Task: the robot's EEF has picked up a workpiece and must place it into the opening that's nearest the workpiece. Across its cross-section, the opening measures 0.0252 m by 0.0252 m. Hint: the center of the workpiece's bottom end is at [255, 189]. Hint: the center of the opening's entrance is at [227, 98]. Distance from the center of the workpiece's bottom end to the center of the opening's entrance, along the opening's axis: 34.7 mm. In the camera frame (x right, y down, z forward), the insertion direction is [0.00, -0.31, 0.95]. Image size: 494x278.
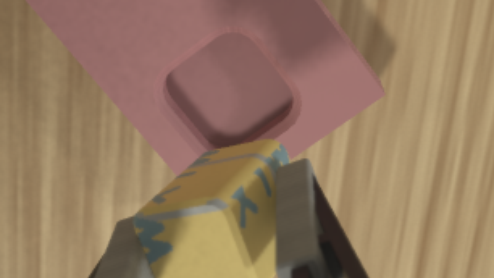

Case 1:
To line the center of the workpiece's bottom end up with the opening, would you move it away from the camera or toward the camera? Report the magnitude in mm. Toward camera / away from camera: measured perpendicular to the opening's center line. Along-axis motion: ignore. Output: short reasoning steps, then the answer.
Leading end at [255, 189], opening at [227, 98]
Gap along the axis ≈ 34.7 mm
Pushed straight in, it lands at [260, 124]
Its miss has a component of 21.8 px away from the camera
Scale that way ≈ 4.04 px/mm
Offset = 21.8 / 4.04 = 5.4 mm
So: Toward, 5.4 mm
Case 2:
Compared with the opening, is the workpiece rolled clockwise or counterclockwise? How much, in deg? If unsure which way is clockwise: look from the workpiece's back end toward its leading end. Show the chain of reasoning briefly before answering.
Across its leading end, its midline runs from [240, 147] to [270, 230]
Matched to the opening, that would run from [229, 151] to [281, 227]
So it's rolled about 17° clockwise
So: Clockwise, 17°
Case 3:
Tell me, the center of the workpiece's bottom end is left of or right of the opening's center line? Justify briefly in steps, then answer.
Leading end at [255, 189], opening at [227, 98]
Gap along the axis ≈ 34.7 mm
Pushed straight in, it lands at [260, 124]
Its miss has a component of 35.5 px right
Scale that way ≈ 4.3 px/mm
Offset = 35.5 / 4.3 = 8.3 mm
So: Right
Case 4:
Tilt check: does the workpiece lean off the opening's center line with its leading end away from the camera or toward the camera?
Toward
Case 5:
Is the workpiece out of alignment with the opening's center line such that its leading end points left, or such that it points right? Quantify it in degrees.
Right, 21°
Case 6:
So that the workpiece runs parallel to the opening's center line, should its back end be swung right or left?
Right
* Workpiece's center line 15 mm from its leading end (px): [222, 226]
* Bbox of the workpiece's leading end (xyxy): [201, 139, 311, 236]
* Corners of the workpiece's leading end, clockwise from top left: [201, 155], [280, 139], [311, 224], [232, 236]
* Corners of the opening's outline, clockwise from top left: [150, 87], [237, 24], [303, 108], [218, 168]
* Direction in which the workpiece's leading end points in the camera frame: [0.37, -0.32, 0.87]
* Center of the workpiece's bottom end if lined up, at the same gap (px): [216, 158]
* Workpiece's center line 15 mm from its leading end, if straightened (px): [252, 227]
